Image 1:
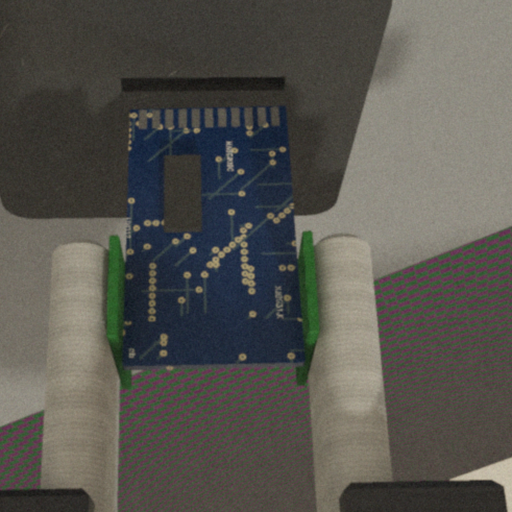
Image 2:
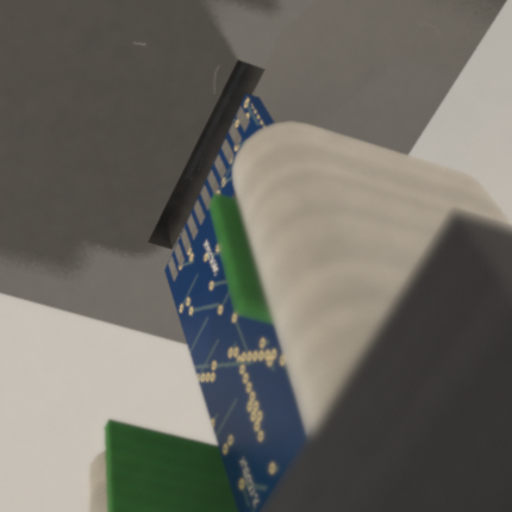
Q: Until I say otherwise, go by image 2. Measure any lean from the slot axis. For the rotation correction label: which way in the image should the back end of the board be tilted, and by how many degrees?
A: Left, 3.9°
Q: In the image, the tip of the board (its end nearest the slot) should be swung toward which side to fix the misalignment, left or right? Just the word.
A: right
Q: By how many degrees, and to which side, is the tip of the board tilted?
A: 3.9° to the left
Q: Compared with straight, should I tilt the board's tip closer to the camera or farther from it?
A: Farther from the camera.
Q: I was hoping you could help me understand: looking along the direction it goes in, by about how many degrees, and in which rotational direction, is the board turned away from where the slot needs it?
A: 2.2° counterclockwise
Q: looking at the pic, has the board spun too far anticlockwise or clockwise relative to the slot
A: anticlockwise
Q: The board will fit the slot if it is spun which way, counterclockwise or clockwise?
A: clockwise
